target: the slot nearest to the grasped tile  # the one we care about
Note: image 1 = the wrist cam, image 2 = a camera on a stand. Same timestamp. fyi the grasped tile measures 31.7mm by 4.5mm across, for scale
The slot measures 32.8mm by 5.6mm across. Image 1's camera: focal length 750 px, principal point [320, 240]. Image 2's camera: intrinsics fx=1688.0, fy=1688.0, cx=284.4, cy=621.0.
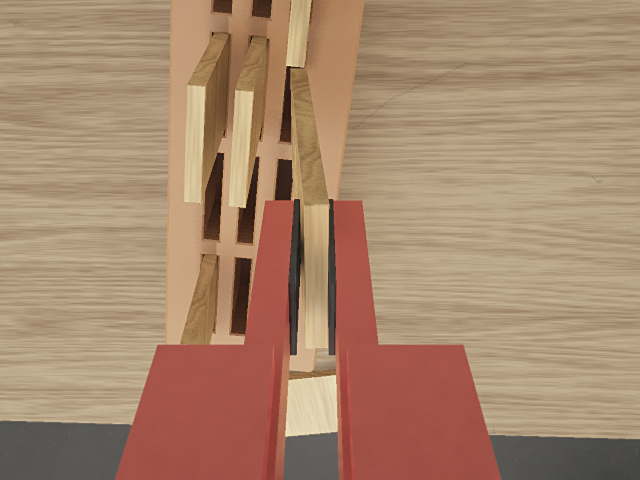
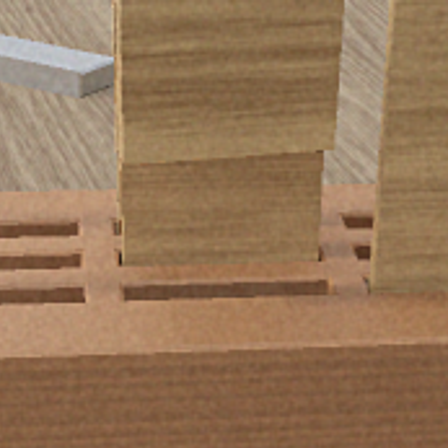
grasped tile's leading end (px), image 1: [299, 122]
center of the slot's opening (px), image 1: [292, 94]
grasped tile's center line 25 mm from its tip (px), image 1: [302, 155]
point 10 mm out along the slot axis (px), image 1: [291, 104]
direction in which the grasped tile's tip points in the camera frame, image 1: [-0.06, -0.48, 0.87]
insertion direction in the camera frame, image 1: [0.00, -0.47, 0.88]
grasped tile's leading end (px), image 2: [227, 151]
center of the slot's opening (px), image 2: [228, 287]
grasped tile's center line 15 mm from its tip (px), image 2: [229, 52]
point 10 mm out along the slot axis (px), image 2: [229, 228]
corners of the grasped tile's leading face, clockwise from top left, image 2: [118, 152], [326, 137], [334, 150], [123, 166]
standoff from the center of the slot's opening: 23.5 mm
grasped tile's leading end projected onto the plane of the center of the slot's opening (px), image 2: [224, 295]
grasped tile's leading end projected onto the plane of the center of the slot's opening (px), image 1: [300, 97]
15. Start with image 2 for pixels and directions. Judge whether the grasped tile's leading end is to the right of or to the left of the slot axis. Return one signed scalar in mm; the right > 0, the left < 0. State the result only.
-0.5
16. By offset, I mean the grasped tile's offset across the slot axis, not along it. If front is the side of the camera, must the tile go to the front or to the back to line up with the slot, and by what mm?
To the back, 2.7 mm.
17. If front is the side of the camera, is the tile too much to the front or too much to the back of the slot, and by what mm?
Too much to the front, 2.7 mm.
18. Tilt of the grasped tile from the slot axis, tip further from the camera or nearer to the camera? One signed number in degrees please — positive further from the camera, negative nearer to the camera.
3.6
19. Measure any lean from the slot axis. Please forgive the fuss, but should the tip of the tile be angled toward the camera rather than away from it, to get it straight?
Yes
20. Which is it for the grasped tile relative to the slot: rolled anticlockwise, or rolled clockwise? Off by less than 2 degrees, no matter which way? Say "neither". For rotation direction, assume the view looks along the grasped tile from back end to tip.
anticlockwise
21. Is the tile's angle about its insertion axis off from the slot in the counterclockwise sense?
Yes.
